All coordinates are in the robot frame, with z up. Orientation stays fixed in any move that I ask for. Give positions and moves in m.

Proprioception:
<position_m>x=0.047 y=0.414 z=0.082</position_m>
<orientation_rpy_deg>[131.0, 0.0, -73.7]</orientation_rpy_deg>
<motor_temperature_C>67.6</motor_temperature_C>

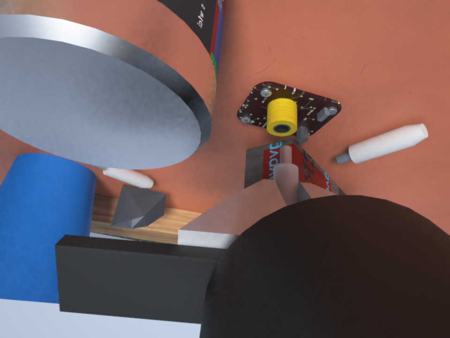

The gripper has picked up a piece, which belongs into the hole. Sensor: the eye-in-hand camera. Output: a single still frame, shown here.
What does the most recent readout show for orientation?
[131.0, 0.0, -73.7]

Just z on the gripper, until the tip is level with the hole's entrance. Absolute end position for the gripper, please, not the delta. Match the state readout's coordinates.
x=0.047 y=0.414 z=0.074
